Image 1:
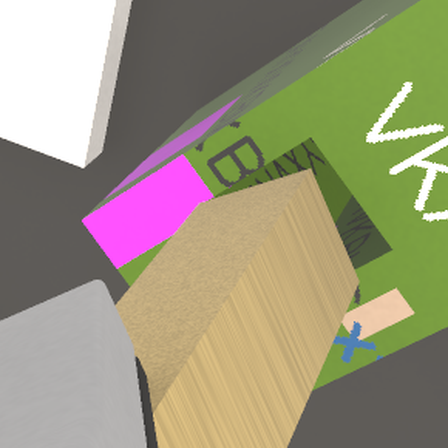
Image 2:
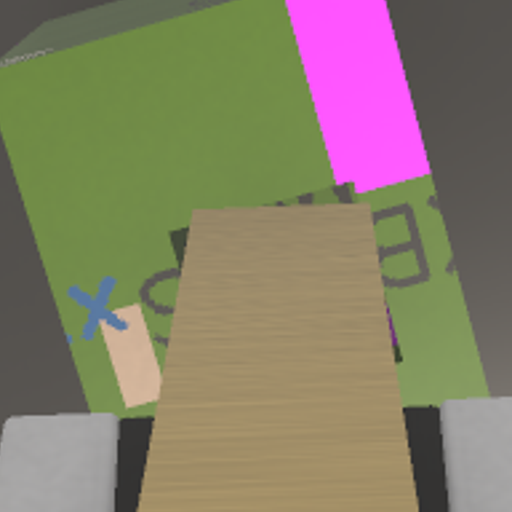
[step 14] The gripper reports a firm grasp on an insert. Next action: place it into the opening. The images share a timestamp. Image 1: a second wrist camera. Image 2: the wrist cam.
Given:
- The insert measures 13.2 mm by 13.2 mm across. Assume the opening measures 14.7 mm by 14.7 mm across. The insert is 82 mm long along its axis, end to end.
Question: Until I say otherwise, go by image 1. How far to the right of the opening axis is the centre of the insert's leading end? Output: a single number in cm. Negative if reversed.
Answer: -0.1

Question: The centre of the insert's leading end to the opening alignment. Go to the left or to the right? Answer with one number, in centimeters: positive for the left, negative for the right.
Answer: -0.1

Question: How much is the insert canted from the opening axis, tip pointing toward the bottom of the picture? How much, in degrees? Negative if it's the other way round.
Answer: 2

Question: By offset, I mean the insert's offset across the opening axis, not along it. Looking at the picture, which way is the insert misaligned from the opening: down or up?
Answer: Down

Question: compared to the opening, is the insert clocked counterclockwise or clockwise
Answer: clockwise

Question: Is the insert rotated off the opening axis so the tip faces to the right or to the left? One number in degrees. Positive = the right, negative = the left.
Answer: -2

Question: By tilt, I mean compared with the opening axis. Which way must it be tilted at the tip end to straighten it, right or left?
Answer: right
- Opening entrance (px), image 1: (297, 224)
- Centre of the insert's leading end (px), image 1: (277, 241)
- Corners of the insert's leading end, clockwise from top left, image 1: (199, 203), (310, 168), (359, 281), (246, 310)
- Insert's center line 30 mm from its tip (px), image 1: (192, 380)
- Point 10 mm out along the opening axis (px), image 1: (270, 264)
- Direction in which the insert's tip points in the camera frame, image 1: [0.39, -0.30, 0.87]
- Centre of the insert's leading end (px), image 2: (284, 292)
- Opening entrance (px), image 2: (286, 297)
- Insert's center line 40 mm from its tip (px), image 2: (283, 470)
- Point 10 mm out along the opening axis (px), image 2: (285, 327)
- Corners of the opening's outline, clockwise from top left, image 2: (168, 232), (353, 180), (403, 361), (222, 411)
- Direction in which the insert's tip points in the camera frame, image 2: [-0.01, -0.33, 0.94]
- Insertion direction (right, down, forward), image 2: [0.00, -0.29, 0.96]
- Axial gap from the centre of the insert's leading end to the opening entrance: 0.4 cm
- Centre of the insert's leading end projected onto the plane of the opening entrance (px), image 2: (285, 282)
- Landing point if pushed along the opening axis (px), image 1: (287, 227)

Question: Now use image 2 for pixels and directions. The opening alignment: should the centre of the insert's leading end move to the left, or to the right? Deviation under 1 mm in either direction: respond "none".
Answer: none

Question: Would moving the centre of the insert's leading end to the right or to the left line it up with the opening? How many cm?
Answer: 0.0 cm
